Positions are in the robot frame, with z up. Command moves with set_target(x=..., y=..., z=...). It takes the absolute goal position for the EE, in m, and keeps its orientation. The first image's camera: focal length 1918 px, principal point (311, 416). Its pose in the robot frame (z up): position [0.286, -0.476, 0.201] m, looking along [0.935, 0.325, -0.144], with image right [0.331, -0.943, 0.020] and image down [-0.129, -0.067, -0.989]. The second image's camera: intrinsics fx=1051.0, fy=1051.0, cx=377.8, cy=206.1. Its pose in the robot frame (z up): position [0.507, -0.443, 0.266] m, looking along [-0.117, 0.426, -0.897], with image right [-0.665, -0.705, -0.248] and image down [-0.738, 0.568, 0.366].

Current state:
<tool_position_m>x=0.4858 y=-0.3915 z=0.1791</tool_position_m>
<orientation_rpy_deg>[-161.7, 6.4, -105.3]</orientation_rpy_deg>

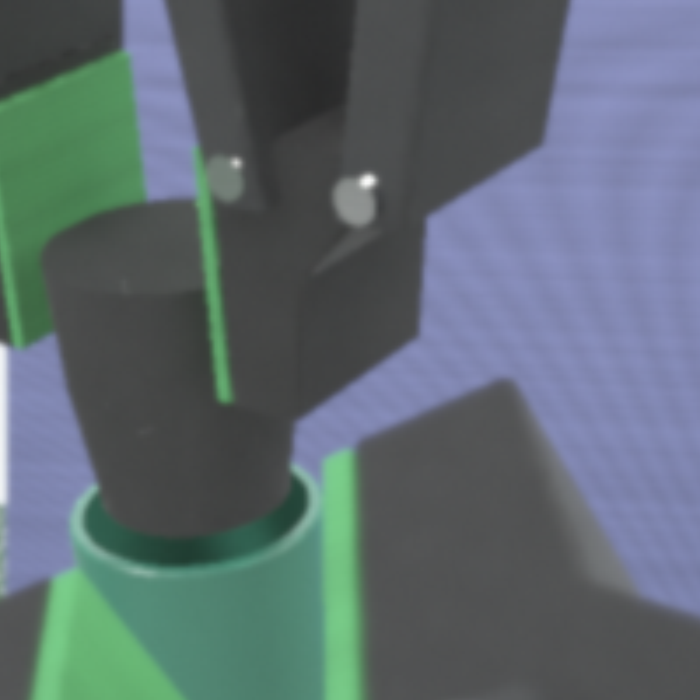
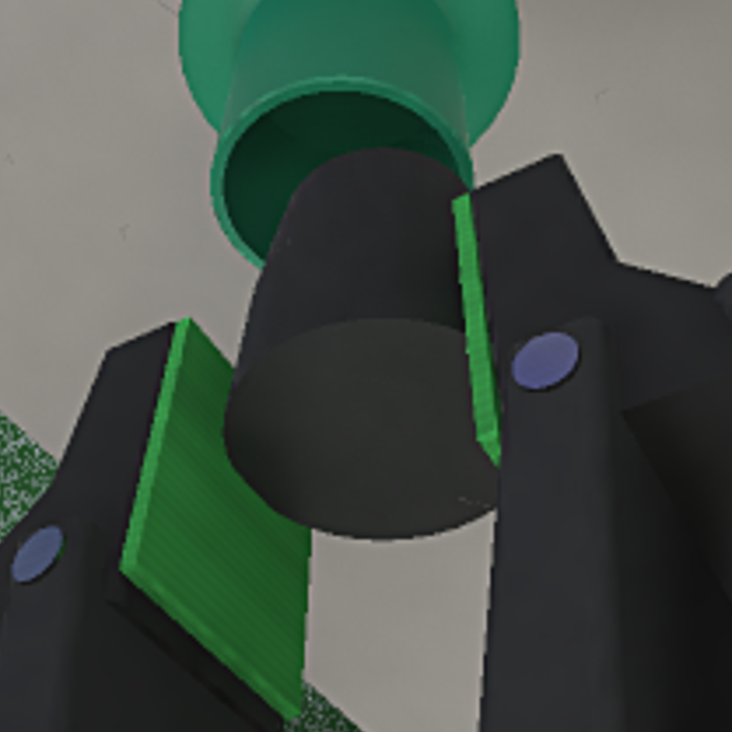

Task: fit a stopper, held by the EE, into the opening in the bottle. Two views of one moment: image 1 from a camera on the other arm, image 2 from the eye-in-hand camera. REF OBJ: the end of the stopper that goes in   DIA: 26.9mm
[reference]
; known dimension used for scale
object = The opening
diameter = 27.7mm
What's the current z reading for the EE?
0.1791
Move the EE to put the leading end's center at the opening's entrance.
set_target(x=0.4915, y=-0.3891, z=0.1758)
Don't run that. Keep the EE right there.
set_target(x=0.4858, y=-0.3915, z=0.1791)
